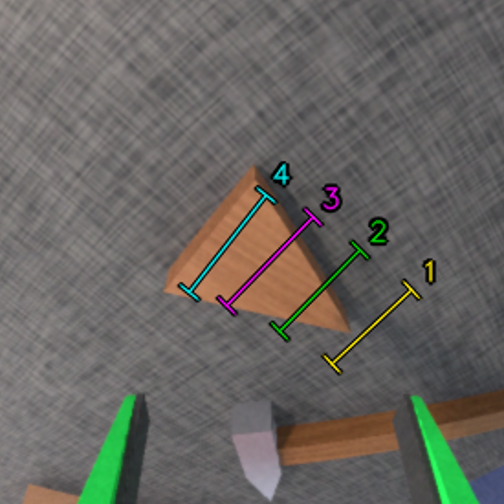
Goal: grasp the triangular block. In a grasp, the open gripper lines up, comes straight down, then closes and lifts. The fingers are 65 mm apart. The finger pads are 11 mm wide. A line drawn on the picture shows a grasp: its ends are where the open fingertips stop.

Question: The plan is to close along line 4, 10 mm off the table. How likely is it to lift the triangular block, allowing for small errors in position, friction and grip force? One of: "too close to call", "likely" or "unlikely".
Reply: unlikely
